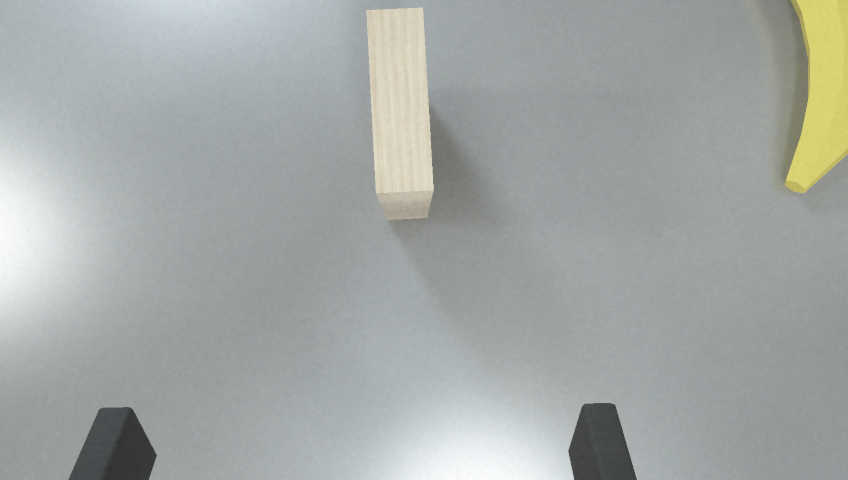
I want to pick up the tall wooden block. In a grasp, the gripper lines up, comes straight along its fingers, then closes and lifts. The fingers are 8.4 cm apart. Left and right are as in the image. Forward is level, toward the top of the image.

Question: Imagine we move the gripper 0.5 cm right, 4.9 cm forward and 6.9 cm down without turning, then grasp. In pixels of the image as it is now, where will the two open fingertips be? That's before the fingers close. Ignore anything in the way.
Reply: [261, 217] and [529, 217]

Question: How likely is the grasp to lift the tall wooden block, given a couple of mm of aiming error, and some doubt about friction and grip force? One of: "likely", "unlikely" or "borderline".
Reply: unlikely

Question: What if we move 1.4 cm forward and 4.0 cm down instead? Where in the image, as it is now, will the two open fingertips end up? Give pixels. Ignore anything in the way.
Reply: [215, 338] and [534, 336]

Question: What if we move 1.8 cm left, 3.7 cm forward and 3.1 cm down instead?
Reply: [131, 250] and [467, 248]

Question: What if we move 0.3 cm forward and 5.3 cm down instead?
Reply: [227, 375] and [525, 373]

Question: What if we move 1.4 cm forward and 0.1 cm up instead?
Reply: [145, 358] and [574, 355]

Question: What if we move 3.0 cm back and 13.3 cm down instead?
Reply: [284, 427] and [490, 426]

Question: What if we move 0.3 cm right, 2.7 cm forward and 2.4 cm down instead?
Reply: [203, 290] and [556, 288]
